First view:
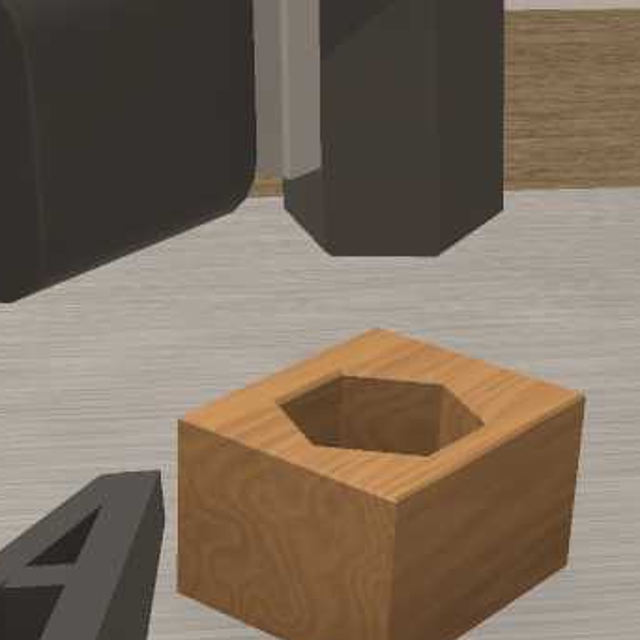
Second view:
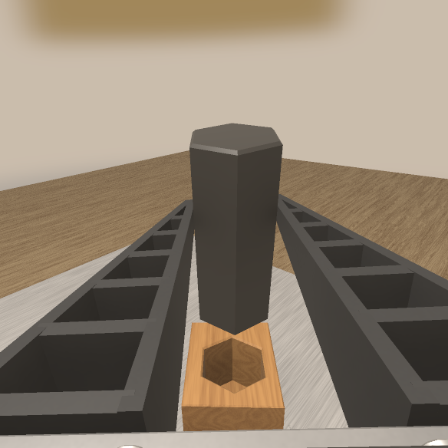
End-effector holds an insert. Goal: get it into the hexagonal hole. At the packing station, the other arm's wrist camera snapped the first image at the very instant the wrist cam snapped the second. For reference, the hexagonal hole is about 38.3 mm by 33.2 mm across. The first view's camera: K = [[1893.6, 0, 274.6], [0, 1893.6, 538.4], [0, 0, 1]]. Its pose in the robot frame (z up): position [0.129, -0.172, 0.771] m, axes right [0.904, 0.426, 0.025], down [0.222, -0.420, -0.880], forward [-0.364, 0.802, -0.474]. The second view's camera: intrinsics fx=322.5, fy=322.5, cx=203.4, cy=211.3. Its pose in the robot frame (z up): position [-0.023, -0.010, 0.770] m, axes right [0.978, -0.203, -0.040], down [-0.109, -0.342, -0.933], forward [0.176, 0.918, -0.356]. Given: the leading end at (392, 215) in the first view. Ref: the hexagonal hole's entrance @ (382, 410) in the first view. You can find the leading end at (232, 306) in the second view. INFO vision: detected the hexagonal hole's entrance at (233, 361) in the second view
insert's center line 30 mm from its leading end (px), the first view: (387, 48)
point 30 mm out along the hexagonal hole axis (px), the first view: (391, 253)
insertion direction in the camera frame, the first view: [-0.03, 0.88, 0.47]
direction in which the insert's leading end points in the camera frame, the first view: [0.06, 0.81, 0.58]
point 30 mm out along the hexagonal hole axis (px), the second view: (232, 317)
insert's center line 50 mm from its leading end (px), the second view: (233, 223)
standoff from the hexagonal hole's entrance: 37 mm
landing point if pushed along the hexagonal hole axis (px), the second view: (233, 361)
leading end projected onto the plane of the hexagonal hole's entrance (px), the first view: (381, 410)
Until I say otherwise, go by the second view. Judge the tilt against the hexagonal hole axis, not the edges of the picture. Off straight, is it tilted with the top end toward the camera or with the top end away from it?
Top toward
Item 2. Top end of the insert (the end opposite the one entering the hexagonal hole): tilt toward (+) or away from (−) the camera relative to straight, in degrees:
8.8°
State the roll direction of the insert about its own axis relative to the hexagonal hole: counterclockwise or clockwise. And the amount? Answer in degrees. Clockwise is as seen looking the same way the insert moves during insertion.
counterclockwise, 1.2°
